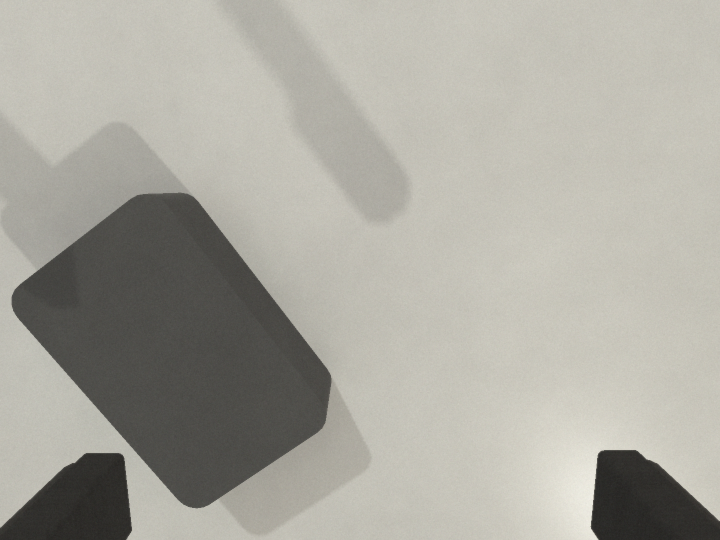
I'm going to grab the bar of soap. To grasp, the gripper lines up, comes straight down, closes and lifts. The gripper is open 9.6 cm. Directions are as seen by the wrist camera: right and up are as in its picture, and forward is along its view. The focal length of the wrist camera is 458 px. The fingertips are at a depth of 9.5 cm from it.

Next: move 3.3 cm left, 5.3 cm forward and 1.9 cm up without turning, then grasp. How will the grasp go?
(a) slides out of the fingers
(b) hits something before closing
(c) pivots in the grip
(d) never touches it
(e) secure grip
b

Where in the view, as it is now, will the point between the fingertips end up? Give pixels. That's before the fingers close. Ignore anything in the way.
[257, 353]

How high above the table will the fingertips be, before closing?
1.3 cm

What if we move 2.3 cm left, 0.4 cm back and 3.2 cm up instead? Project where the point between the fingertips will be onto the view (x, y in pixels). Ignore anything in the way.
[246, 338]

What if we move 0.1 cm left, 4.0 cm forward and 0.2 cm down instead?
[357, 430]

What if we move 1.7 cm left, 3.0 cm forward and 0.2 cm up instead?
[298, 431]

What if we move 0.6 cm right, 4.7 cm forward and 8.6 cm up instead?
[380, 141]
